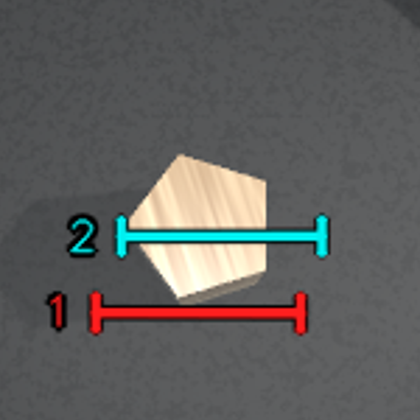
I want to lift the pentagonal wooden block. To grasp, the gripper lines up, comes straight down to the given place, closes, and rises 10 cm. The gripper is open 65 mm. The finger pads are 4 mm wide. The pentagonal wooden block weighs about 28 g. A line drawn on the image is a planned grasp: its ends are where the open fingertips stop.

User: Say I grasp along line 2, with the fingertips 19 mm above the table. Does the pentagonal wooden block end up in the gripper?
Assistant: Yes.
